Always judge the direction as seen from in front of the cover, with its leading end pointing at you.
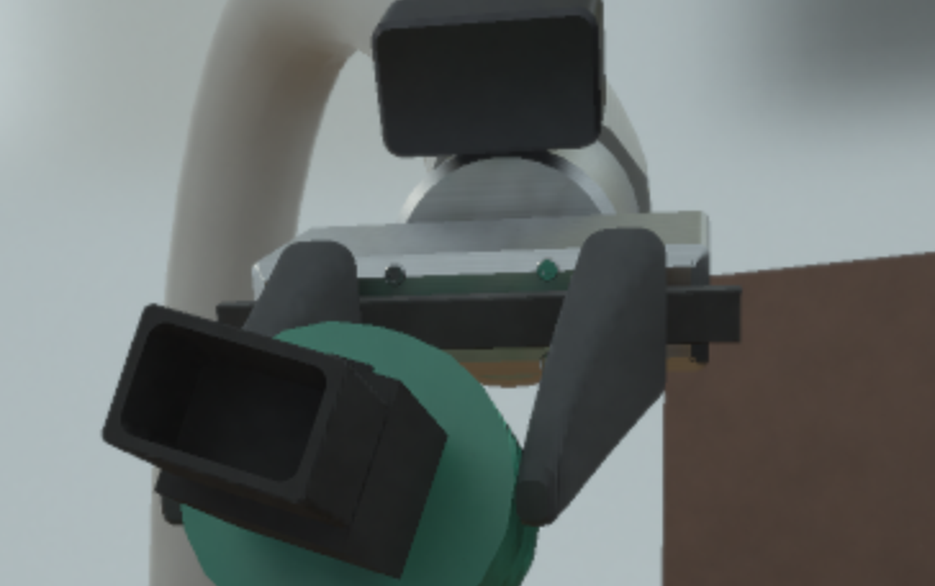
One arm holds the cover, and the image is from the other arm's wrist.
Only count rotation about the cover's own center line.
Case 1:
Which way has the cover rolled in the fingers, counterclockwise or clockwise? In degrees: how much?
17° clockwise
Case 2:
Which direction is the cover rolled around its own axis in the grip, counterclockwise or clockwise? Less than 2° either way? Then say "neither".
clockwise
